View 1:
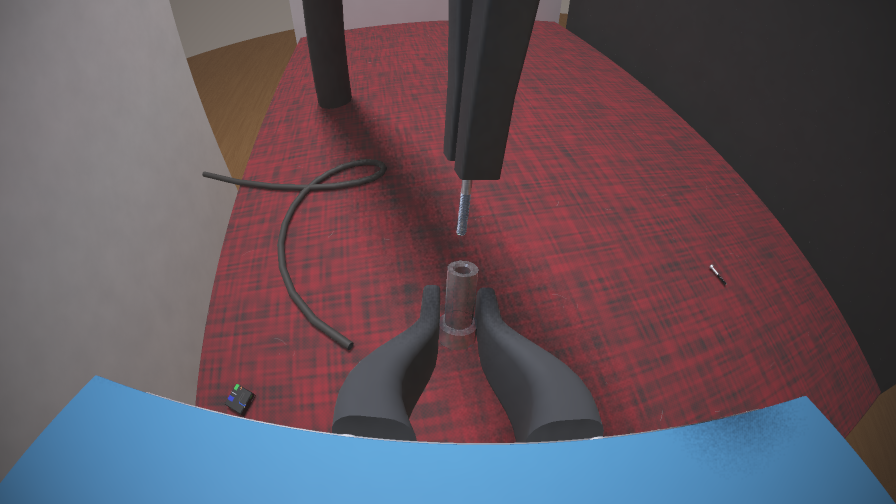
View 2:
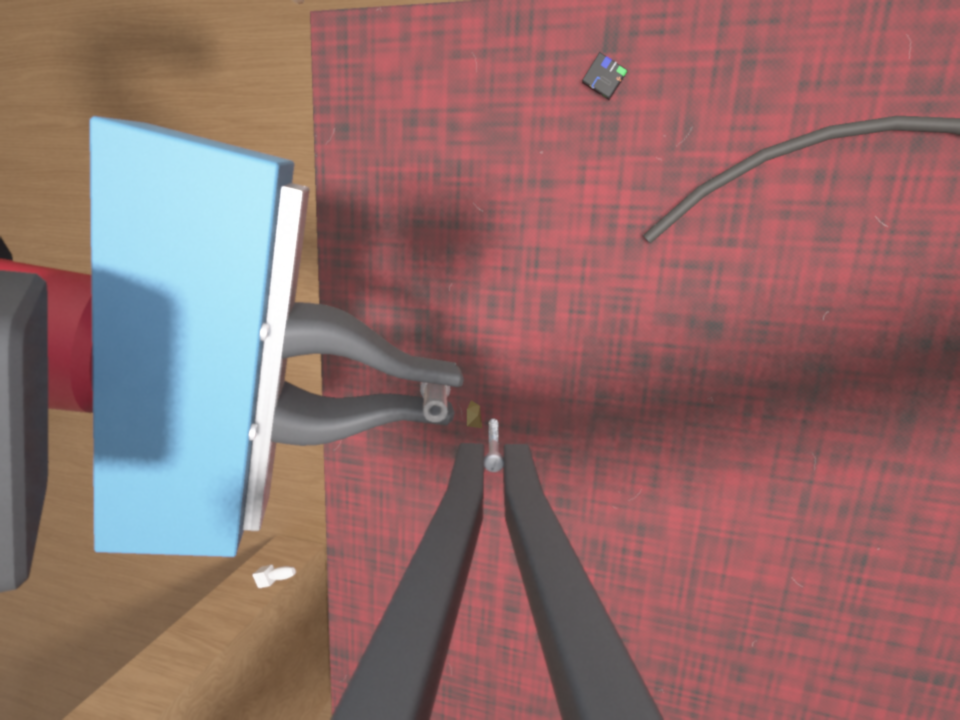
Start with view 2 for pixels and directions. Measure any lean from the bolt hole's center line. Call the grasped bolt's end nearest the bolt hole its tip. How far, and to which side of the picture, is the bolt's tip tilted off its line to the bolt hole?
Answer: 5.9° to the right
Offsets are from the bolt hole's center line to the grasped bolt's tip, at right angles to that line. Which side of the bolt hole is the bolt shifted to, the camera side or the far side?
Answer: The far side, 6.8 mm.
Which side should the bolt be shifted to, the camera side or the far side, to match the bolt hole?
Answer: The camera side, 6.8 mm.
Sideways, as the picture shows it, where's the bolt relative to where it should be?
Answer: Too far right
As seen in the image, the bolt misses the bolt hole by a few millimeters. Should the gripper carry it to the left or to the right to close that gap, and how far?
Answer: To the left, 18.8 mm
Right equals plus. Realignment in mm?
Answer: -18.8 mm
